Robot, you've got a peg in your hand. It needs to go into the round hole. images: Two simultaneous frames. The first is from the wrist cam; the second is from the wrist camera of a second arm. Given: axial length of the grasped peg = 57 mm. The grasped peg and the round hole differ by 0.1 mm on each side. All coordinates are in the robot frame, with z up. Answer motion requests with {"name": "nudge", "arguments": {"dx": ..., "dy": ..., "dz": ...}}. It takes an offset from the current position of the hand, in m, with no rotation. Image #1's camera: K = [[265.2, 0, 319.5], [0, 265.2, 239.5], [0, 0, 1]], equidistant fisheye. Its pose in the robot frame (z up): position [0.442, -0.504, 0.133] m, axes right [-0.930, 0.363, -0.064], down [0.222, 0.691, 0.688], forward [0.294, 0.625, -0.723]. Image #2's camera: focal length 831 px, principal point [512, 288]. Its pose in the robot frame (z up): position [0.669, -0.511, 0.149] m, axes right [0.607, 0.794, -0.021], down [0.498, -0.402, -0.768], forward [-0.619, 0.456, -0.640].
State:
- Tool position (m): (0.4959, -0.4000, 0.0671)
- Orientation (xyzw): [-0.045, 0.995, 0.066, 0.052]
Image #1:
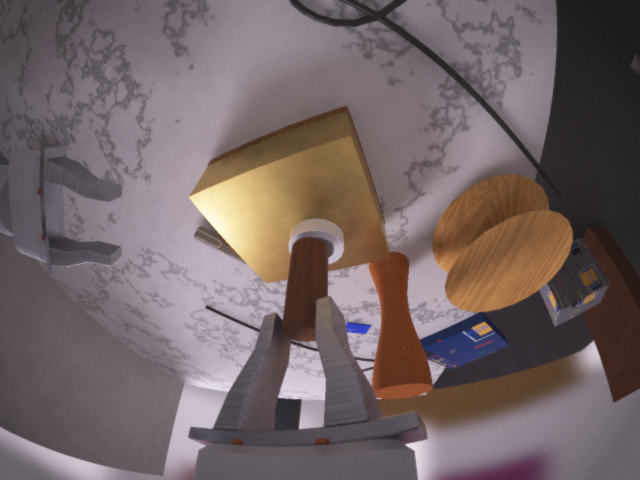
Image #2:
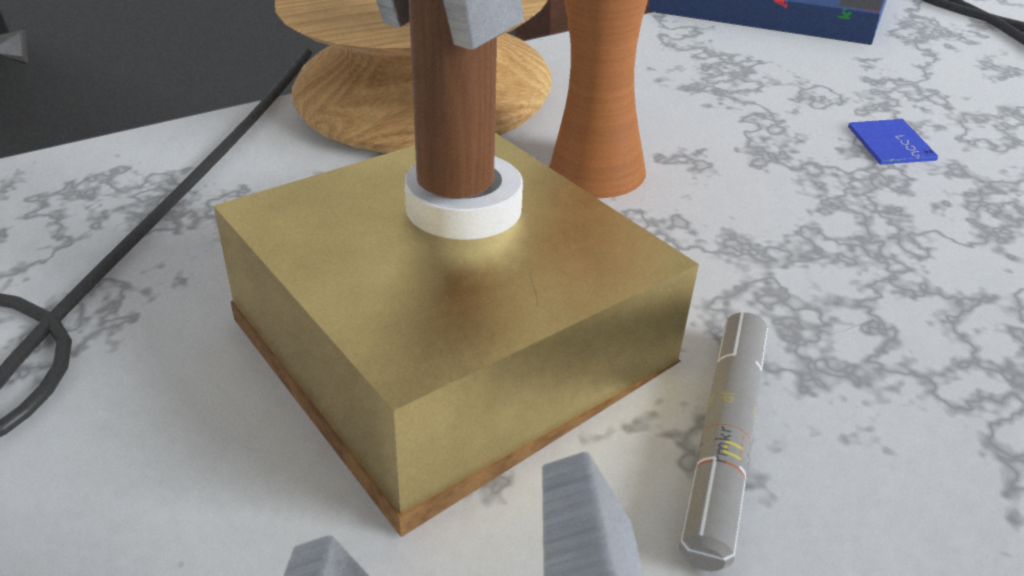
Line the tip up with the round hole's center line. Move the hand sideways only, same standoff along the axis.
{"name": "nudge", "arguments": {"dx": -0.0021, "dy": 0.0044, "dz": -0.0003}}
